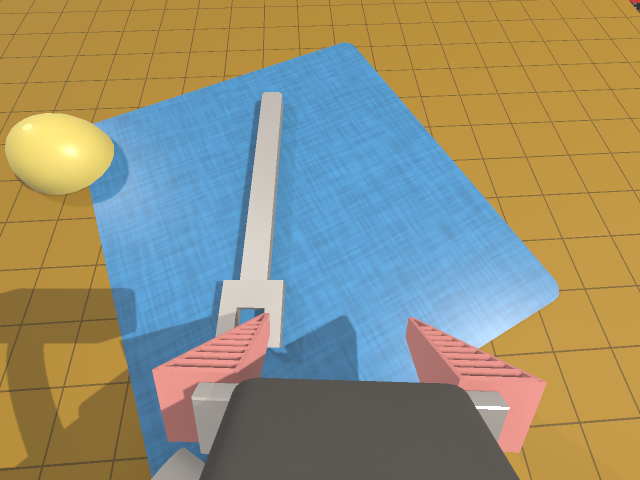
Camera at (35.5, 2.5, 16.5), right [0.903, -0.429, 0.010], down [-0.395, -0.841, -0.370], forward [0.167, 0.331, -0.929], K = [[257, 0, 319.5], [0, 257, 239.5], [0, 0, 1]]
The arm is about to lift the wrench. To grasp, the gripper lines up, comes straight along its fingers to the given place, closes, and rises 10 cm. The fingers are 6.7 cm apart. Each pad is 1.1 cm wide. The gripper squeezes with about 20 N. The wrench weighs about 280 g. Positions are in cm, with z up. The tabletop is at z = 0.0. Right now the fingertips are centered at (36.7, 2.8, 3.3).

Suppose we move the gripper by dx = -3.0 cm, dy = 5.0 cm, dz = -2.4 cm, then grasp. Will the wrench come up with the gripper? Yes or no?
Yes

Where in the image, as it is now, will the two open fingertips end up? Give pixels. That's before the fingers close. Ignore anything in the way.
(202, 271) and (309, 275)

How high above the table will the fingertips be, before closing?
0.8 cm
